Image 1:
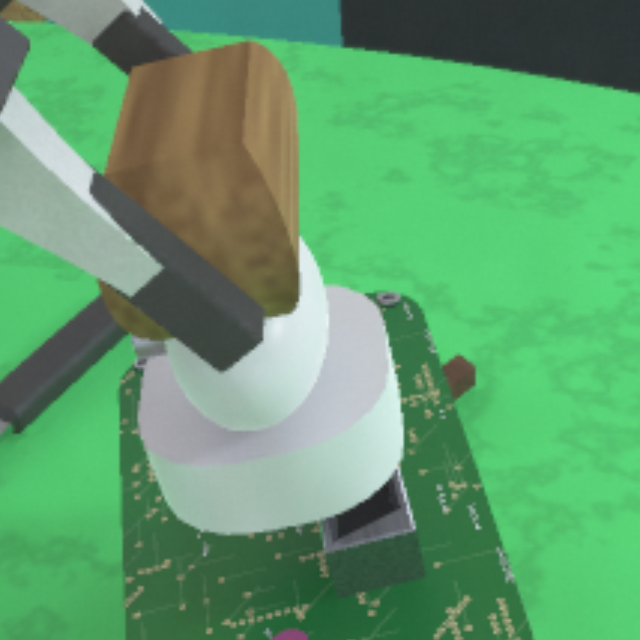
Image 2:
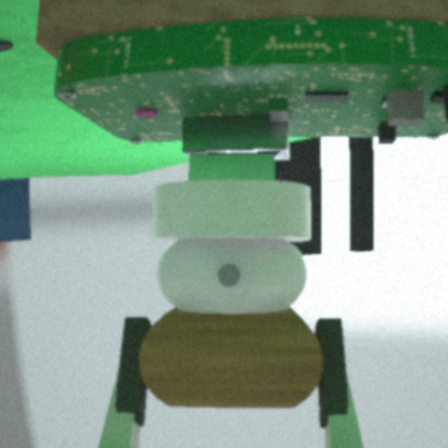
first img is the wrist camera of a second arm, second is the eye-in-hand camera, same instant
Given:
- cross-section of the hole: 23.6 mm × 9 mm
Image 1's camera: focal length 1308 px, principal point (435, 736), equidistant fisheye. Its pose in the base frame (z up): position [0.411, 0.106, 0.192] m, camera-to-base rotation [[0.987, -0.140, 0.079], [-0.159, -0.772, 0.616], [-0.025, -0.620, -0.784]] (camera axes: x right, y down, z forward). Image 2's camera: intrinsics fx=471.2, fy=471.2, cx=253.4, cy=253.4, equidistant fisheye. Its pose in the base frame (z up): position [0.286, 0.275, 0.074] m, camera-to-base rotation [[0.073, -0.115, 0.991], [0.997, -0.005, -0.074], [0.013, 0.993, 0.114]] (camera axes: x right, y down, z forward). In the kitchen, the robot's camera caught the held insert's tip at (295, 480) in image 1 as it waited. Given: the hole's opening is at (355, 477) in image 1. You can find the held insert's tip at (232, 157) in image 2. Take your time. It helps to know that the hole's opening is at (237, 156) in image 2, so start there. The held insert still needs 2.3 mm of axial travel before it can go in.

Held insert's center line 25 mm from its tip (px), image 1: (256, 351)
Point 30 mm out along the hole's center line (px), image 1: (314, 319)
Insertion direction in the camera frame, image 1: [0.15, 0.59, 0.79]
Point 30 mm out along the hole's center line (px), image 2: (237, 261)
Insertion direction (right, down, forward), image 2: [0.00, -1.00, 0.01]
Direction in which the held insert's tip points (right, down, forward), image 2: [0.00, -1.00, 0.01]
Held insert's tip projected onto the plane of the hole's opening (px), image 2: (232, 148)
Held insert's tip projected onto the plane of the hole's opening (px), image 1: (299, 491)
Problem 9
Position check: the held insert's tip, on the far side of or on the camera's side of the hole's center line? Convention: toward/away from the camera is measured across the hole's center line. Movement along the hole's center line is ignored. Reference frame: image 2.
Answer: Camera's side
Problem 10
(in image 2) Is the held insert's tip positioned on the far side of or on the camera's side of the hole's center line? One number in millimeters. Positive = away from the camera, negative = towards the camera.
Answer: -9
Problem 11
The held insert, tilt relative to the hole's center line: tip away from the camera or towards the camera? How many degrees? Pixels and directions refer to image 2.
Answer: 0°
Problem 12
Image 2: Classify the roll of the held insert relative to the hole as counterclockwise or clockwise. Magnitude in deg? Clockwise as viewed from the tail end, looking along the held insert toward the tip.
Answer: 6° clockwise
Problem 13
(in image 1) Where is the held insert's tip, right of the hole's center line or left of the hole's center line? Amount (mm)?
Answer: 9 mm left
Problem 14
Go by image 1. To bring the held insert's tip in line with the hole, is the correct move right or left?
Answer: Right
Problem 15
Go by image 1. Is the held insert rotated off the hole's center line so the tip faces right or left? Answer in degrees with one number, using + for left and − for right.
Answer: 0
